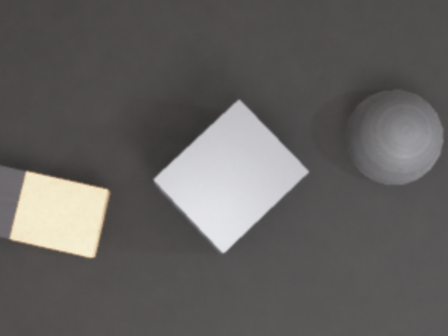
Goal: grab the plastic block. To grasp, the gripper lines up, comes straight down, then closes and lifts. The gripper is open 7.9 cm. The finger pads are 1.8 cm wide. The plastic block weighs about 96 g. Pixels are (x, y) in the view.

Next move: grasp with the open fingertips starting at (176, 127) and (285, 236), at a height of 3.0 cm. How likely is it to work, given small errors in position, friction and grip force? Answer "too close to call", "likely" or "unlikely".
likely
